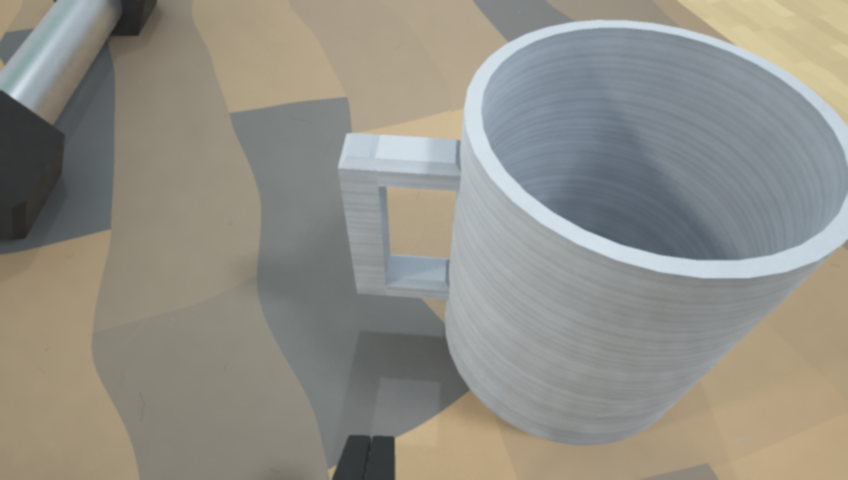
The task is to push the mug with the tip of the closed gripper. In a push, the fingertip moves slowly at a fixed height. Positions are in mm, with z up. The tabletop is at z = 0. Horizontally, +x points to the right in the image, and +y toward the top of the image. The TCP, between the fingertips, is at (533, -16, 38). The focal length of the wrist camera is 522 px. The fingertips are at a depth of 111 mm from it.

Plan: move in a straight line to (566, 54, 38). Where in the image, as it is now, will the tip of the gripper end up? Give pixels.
(496, 222)

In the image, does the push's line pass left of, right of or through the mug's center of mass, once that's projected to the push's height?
Left of it

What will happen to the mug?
It slides, and turns clockwise by about 30° (seen from above).

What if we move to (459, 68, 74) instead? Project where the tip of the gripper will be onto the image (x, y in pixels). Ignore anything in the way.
(91, 86)

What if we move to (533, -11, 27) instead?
(375, 462)

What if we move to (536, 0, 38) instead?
(386, 401)
